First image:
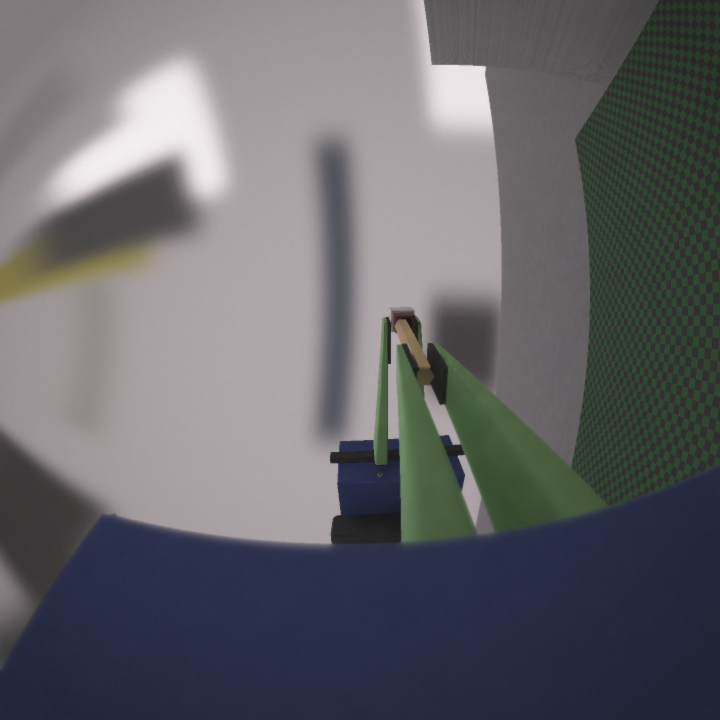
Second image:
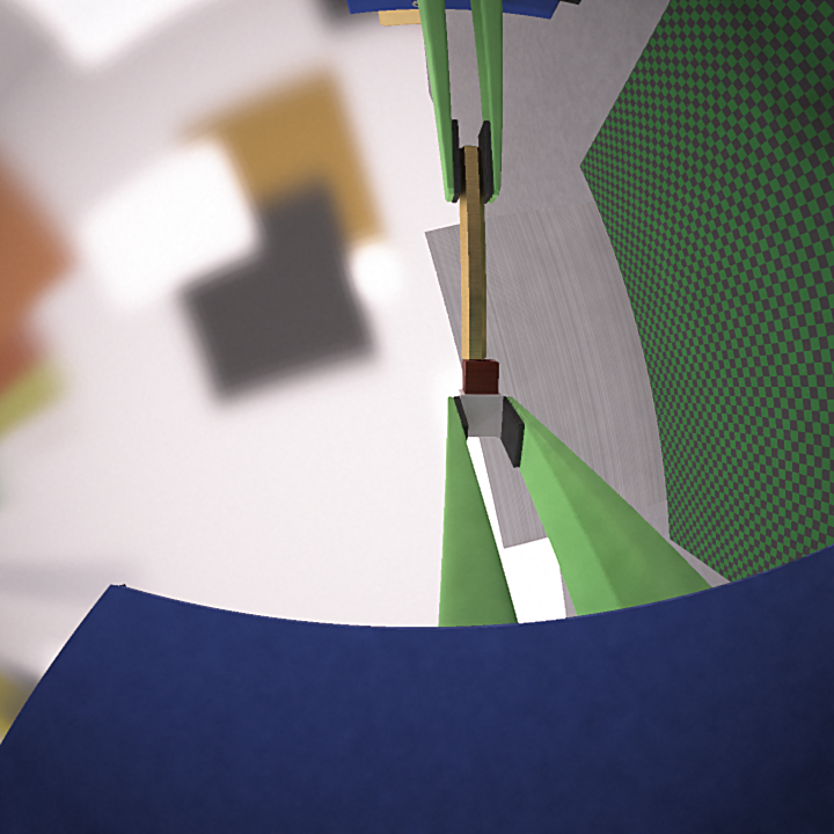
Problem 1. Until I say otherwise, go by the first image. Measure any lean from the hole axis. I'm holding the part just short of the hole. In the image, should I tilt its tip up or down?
Down

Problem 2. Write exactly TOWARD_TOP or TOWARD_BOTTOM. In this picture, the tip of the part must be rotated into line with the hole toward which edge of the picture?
TOWARD_BOTTOM

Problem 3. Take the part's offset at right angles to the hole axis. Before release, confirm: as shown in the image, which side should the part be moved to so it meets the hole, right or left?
Right
